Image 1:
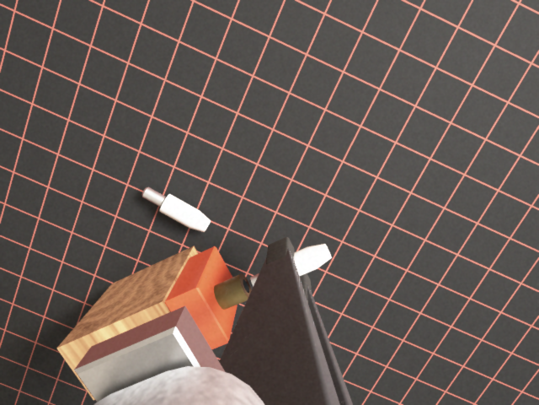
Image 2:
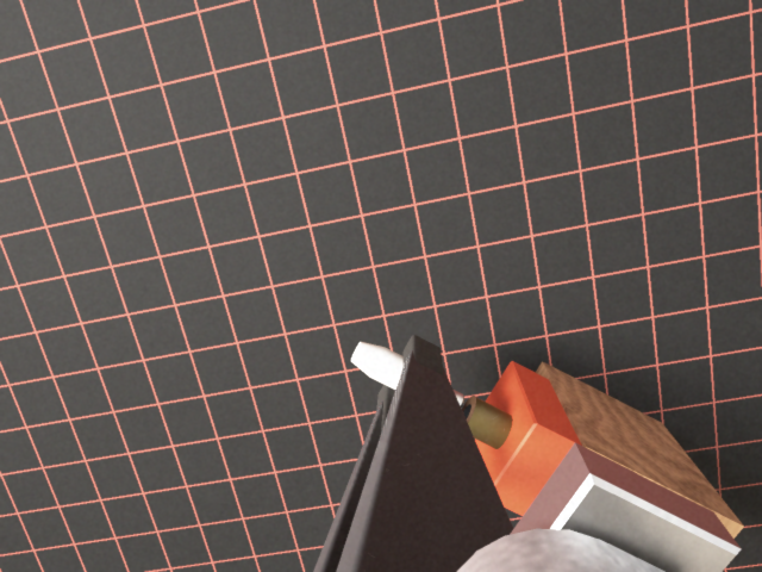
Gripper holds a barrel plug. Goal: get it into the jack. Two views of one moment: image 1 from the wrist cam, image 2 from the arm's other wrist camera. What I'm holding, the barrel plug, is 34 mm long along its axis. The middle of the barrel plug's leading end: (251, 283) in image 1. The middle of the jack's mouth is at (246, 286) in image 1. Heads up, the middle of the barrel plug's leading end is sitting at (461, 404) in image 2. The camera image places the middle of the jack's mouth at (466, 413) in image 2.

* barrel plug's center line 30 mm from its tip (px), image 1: (318, 255)
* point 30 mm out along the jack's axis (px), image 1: (313, 257)
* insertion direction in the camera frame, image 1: [-0.89, 0.41, 0.17]
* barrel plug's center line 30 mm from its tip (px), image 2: (369, 358)
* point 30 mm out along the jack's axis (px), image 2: (373, 367)
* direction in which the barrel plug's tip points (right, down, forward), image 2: [0.89, 0.45, 0.08]
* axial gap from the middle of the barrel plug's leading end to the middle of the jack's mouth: 2 mm
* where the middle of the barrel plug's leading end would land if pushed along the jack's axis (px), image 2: (467, 407)
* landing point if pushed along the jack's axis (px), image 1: (247, 285)
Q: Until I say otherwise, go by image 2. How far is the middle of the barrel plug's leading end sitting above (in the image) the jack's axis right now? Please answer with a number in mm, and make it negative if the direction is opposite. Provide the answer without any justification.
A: 2
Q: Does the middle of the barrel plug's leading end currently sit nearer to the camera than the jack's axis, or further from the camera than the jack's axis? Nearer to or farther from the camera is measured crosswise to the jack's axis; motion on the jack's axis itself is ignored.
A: further
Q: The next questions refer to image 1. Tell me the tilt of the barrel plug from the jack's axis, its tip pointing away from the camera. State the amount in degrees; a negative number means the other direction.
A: 0
